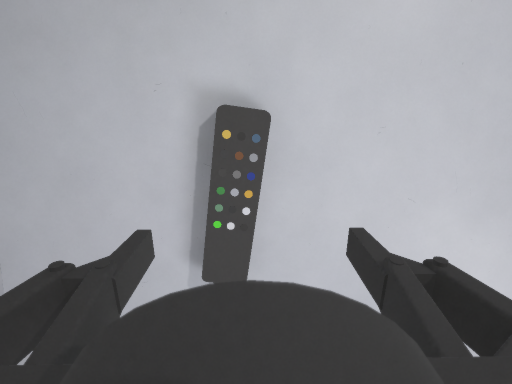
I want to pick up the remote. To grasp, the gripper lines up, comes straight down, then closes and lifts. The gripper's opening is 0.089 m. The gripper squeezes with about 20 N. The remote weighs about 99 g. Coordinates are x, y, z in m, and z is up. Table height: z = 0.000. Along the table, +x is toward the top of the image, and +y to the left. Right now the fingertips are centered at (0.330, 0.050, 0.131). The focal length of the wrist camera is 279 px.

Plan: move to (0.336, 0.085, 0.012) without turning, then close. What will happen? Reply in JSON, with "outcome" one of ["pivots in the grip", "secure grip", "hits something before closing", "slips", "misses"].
{"outcome": "hits something before closing"}
